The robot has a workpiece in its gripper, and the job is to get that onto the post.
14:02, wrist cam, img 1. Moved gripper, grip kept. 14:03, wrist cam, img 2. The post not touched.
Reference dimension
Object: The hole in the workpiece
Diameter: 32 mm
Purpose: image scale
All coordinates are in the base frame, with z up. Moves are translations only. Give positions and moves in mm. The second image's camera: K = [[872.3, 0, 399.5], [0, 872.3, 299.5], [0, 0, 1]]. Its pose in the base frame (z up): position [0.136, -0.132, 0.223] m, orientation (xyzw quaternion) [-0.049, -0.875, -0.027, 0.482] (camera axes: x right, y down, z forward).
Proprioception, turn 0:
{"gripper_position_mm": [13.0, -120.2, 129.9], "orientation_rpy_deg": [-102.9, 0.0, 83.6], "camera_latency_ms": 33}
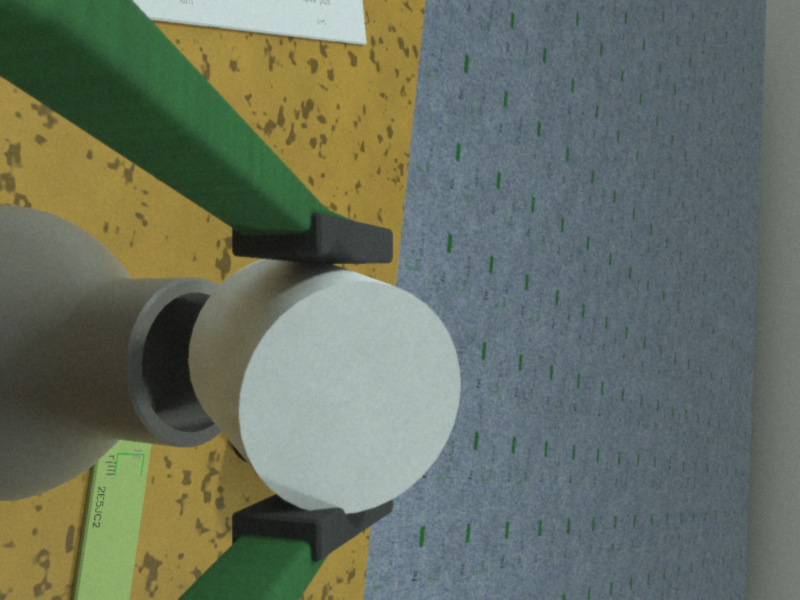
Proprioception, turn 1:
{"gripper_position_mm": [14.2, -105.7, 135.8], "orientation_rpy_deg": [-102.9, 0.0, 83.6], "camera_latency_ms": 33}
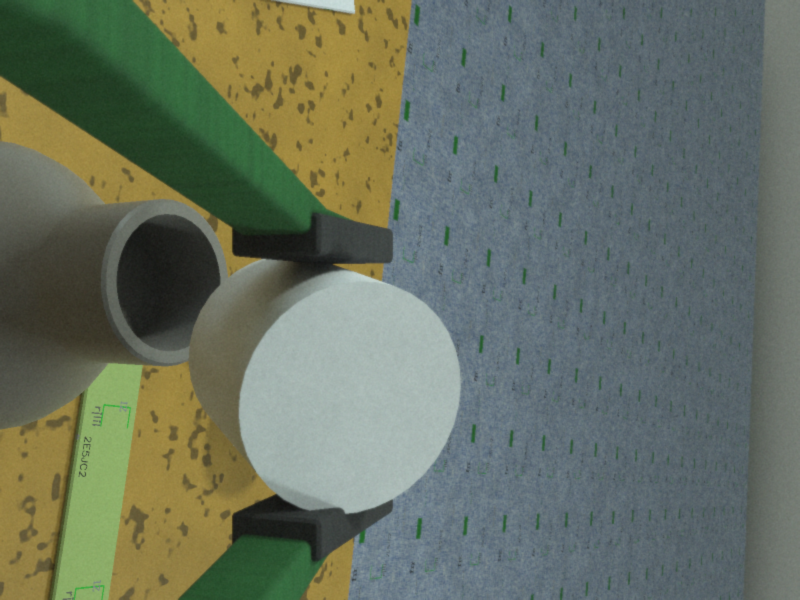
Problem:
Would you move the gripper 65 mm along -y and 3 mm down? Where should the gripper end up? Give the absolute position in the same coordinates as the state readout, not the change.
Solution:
[14.2, -170.7, 132.8]

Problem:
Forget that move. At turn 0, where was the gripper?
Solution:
[13.0, -120.2, 129.9]

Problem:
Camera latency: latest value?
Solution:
33 ms
